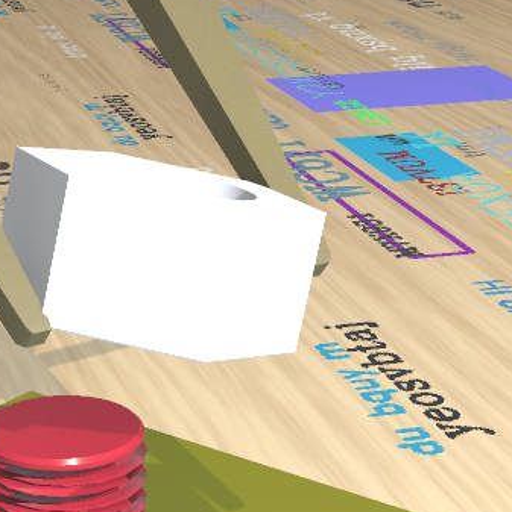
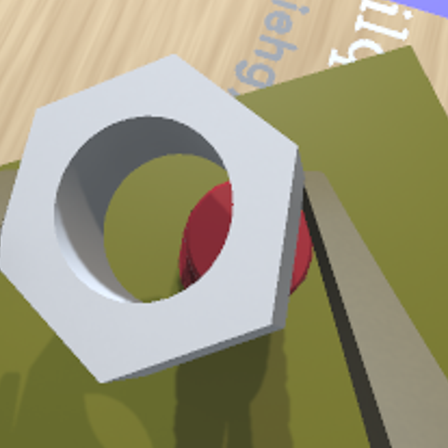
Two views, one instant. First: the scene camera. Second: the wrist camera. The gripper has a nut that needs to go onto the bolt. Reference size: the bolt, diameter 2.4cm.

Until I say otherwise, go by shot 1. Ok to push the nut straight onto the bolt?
No. Swing the nut's tail end 12° to the left and 9° nearer to the camera, pivoting on its bottom. Shift the nut 11 mm to the left and 7 mm nearer to the camera. Then slide it straight on.
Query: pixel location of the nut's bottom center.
[141, 319]
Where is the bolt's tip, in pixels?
[62, 425]
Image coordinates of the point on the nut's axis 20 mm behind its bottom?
[169, 182]
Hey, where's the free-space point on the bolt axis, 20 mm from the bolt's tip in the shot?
[58, 291]
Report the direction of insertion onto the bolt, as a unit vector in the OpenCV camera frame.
[0.01, 0.95, 0.32]
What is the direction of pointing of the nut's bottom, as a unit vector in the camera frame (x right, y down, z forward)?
[-0.20, 0.97, 0.17]
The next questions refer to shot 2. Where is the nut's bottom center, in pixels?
[175, 228]
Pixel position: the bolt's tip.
[249, 240]
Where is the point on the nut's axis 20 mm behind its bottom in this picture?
[141, 205]
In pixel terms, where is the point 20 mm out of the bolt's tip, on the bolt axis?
[266, 219]
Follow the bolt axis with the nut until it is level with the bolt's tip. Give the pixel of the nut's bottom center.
[174, 241]
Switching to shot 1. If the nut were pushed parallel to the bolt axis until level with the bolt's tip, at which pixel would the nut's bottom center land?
[141, 403]
